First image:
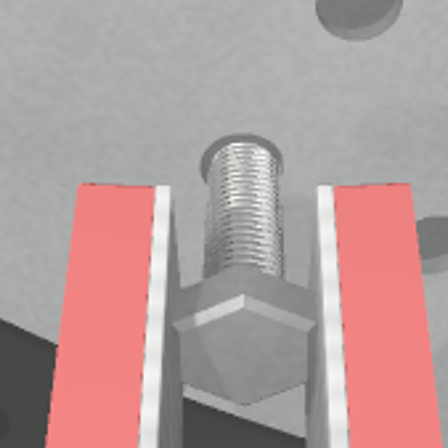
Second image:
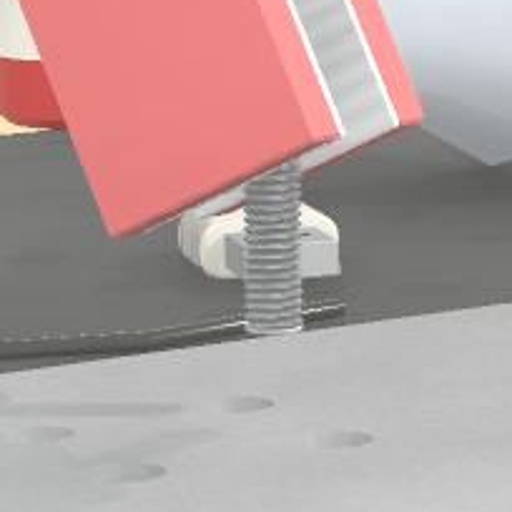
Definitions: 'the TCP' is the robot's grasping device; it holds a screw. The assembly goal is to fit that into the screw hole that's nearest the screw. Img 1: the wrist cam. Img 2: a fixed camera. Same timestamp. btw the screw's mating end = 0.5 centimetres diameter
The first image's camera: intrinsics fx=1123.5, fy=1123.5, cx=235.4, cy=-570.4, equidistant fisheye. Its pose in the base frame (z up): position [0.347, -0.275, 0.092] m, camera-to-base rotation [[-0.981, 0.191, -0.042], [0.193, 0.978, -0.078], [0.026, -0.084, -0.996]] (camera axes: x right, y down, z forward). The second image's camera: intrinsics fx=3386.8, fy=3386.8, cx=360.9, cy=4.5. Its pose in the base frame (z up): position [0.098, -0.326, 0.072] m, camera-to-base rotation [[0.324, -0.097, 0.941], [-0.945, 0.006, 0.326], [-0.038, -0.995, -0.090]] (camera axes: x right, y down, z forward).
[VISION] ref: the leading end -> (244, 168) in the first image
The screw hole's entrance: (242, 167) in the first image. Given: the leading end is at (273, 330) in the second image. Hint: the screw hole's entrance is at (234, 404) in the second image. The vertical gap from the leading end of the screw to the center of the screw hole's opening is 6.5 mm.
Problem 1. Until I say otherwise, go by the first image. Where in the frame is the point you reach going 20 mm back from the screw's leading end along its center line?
(244, 343)
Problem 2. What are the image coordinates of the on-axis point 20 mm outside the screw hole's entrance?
(252, 327)
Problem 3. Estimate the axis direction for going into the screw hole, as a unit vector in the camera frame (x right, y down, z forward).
[-0.03, 0.08, 1.00]
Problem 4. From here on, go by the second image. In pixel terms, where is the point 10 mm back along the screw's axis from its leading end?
(272, 208)
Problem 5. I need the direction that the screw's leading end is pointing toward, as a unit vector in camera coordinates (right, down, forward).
[0.01, 1.00, 0.07]
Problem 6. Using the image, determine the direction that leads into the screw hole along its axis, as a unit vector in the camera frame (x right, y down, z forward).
[0.04, 1.00, 0.09]
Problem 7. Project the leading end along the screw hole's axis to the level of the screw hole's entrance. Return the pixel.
(276, 408)
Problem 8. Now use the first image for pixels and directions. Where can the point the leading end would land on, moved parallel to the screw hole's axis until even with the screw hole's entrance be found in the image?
(241, 124)
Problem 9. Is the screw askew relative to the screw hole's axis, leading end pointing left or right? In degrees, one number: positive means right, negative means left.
2
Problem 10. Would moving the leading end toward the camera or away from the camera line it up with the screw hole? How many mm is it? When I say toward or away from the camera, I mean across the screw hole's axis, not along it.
away, 4 mm
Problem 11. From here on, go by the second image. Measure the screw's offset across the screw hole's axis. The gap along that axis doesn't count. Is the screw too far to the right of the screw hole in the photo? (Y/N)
Y
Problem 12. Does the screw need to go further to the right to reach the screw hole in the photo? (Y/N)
N
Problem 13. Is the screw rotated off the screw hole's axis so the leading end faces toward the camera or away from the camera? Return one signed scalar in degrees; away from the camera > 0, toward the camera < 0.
-1
